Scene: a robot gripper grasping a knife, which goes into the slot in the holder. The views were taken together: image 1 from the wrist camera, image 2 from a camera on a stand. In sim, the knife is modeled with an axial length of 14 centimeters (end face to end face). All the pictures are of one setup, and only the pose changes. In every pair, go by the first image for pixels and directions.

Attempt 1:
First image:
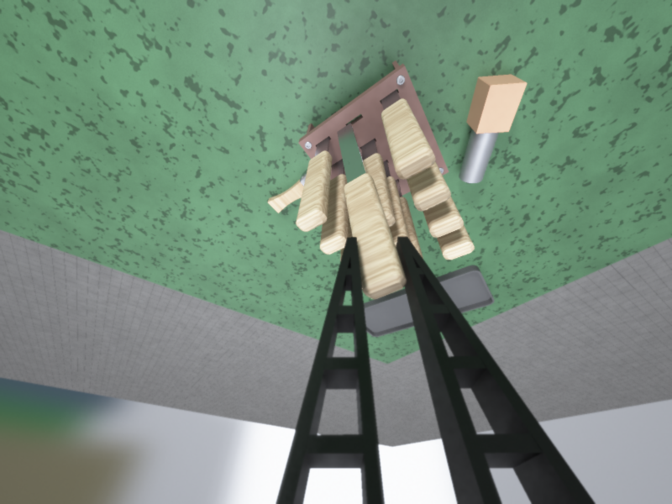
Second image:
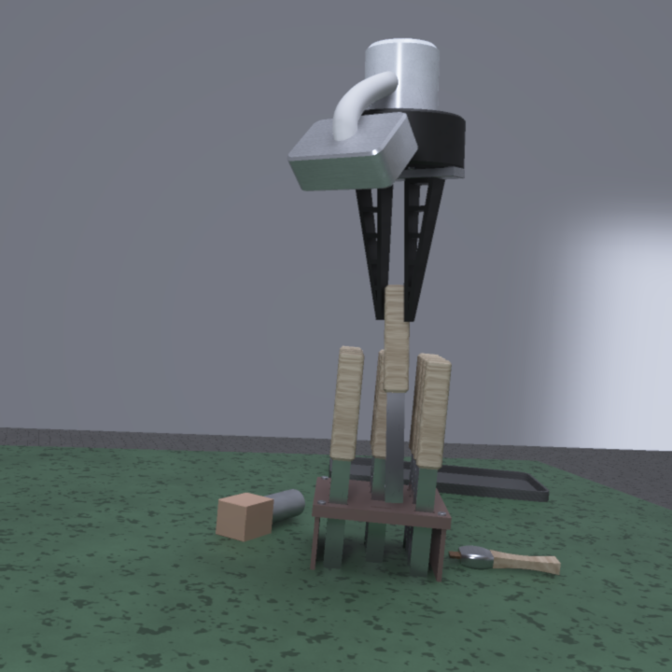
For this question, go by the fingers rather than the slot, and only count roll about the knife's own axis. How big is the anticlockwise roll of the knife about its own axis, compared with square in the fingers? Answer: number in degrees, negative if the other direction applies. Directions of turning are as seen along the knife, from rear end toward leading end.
+31

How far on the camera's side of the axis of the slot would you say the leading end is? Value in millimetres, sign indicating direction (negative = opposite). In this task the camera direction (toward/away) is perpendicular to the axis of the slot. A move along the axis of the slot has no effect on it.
-3

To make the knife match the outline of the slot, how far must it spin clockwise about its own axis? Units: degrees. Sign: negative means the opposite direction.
-2

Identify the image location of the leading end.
[344, 127]

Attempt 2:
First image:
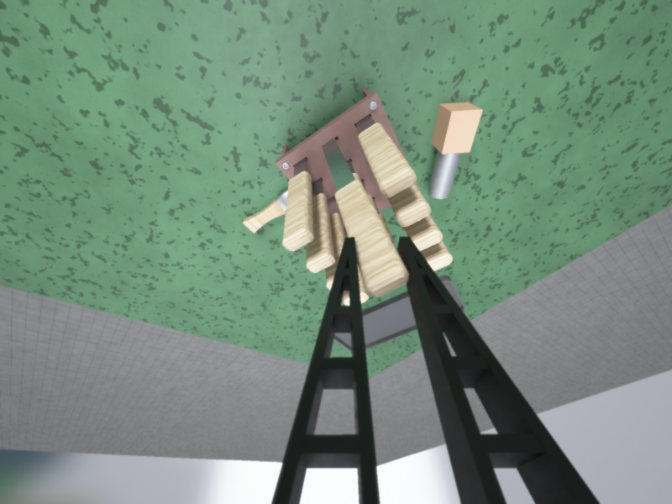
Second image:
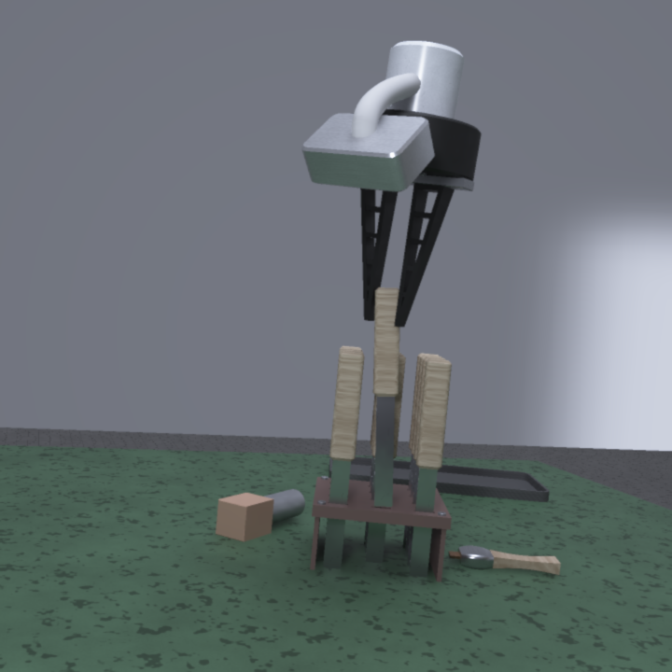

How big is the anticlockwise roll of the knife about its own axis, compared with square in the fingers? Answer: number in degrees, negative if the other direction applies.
+30

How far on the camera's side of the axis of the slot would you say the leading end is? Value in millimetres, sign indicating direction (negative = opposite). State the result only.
+1

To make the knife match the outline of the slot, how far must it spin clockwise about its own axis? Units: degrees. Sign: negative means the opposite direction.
-1

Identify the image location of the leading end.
[328, 142]

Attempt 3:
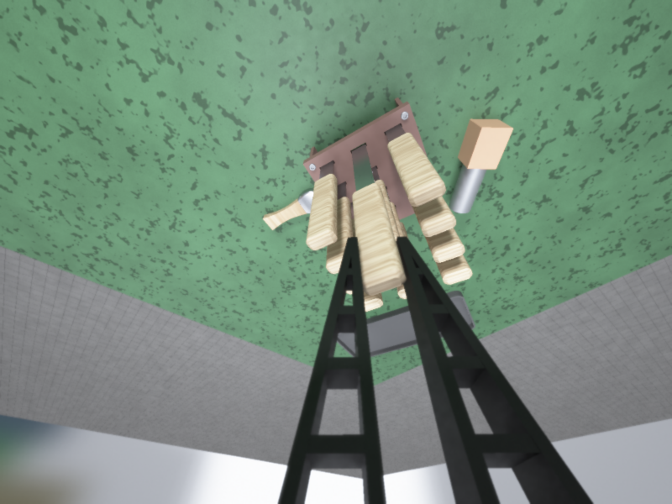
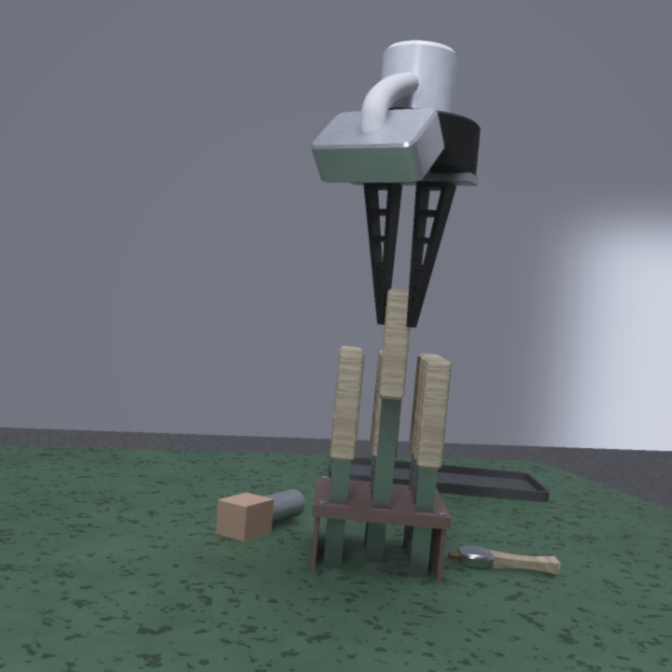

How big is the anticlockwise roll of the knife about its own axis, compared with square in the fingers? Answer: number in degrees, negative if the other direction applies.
+28

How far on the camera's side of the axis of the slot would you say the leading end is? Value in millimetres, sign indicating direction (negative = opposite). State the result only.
0

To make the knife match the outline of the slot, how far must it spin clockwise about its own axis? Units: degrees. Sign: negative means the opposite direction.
0

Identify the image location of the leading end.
[358, 148]

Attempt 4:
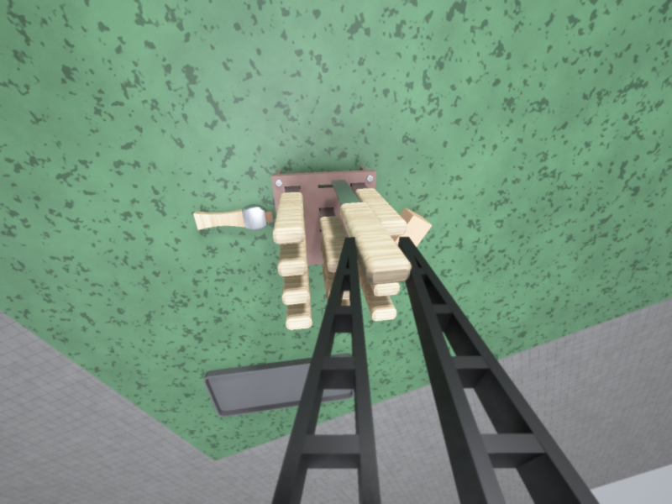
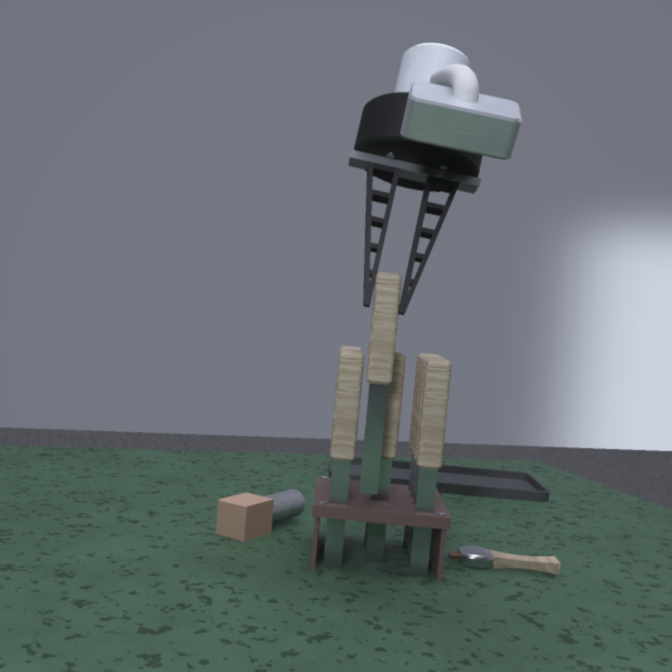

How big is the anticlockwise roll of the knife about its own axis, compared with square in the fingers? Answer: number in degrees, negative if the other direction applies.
+1

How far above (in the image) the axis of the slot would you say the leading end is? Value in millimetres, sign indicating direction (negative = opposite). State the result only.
+7

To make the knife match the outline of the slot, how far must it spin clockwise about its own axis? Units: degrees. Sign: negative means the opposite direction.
+1

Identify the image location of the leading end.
[337, 180]

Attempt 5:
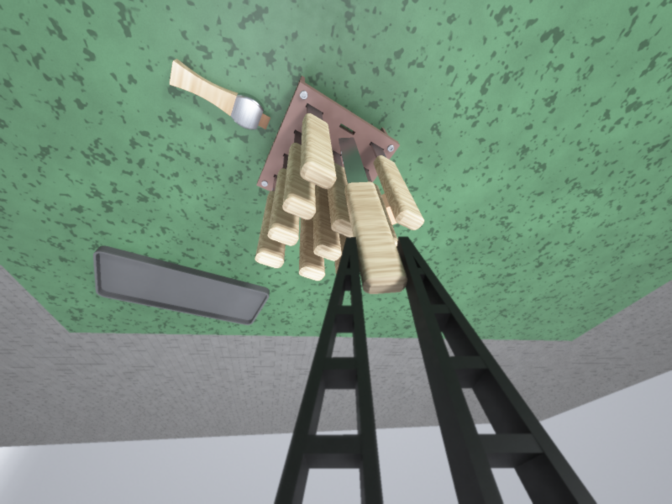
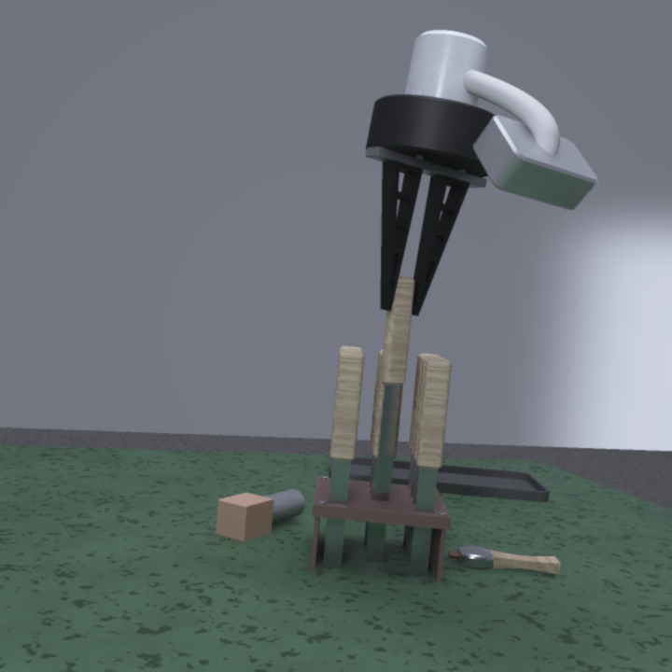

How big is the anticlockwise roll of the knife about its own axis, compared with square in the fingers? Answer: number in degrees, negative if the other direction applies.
0

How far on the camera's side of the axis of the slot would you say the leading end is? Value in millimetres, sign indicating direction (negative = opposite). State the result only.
-2

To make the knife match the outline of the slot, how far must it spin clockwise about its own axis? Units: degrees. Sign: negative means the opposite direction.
+31

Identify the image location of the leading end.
[346, 138]

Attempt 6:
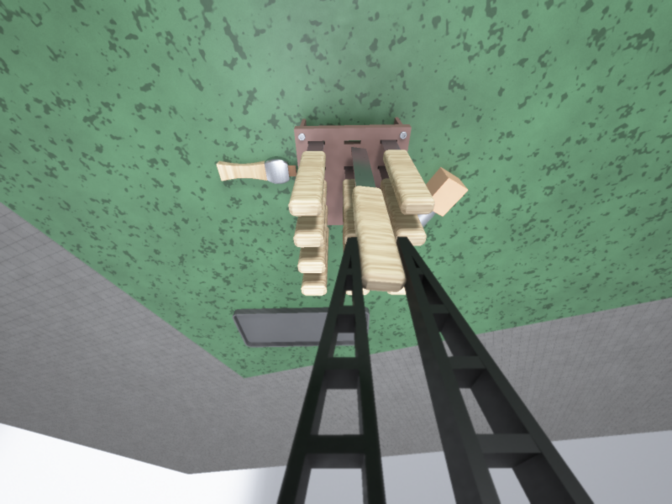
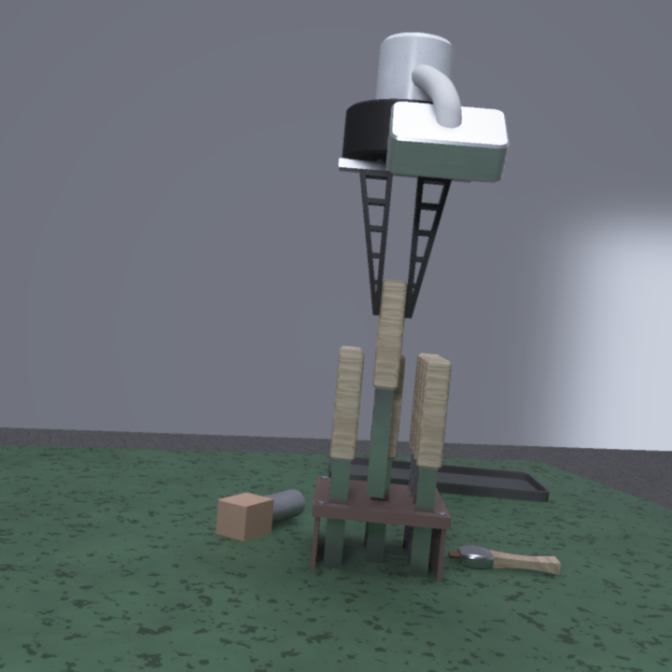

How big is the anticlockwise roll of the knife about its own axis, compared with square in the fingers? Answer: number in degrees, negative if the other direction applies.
-8

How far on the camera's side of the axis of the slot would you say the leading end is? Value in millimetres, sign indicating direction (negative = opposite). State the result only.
-3

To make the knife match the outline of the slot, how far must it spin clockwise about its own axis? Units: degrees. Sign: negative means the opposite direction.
-8

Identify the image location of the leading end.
[358, 148]
